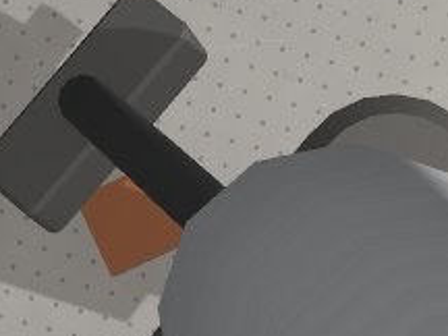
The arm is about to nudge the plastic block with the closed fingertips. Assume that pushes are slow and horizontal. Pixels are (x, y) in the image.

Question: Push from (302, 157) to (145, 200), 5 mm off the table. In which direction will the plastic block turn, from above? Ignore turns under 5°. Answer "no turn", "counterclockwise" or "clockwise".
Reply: counterclockwise
